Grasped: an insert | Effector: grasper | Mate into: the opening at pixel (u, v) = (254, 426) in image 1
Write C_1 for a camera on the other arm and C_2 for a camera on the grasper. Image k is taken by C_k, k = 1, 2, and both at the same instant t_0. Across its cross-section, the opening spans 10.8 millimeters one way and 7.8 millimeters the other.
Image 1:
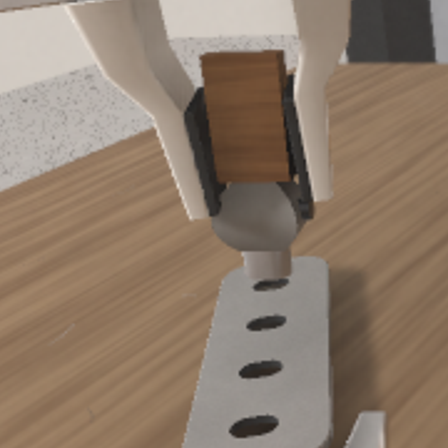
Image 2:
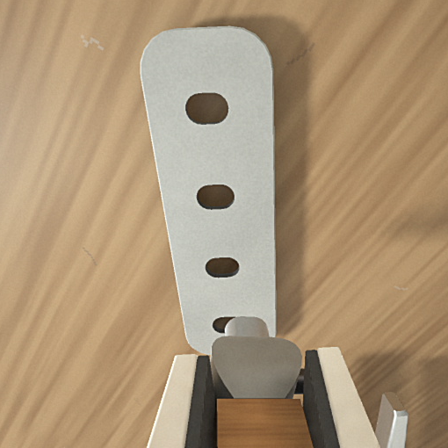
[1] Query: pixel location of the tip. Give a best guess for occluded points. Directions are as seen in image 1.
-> (269, 274)
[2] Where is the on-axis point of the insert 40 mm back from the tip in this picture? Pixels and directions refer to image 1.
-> (246, 89)
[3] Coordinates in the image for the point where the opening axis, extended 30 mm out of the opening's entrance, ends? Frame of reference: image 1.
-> (221, 302)
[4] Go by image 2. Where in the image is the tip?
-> (246, 328)
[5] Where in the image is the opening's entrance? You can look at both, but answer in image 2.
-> (227, 325)
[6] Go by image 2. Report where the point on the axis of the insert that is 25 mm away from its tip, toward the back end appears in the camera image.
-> (259, 429)
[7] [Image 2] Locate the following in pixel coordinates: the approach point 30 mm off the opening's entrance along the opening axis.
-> (223, 413)
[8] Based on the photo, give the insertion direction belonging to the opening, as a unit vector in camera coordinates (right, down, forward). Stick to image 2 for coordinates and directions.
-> [-0.03, -0.43, 0.90]
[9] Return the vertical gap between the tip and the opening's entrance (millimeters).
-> 24.2 mm
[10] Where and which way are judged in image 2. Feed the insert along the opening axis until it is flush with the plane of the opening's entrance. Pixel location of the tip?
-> (245, 267)
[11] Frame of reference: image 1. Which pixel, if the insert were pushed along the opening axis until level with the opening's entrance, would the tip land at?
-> (290, 365)
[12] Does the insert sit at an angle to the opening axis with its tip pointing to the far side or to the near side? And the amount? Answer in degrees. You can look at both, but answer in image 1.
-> Near side, 3°
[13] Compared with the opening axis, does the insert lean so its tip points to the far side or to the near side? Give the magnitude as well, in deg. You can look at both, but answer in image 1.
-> Near side, 3°
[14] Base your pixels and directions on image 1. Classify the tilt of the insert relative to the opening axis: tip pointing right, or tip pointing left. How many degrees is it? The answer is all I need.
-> Left, 6°
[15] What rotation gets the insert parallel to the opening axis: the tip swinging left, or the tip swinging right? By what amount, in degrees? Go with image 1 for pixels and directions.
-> Right, 6°
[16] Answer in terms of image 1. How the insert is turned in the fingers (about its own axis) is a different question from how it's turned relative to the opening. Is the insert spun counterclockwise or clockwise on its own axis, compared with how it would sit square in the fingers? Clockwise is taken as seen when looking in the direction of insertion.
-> Clockwise
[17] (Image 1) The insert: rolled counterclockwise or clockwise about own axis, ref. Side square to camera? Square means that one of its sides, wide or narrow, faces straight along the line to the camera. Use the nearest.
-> Clockwise
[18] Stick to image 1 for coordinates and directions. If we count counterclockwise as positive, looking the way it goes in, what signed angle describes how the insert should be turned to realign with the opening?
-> 11°
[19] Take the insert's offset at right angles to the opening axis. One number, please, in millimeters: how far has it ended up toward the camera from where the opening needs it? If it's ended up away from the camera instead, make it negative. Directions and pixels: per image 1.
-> -22.3 mm
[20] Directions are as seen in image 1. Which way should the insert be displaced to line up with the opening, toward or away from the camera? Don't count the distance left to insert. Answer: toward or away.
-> toward
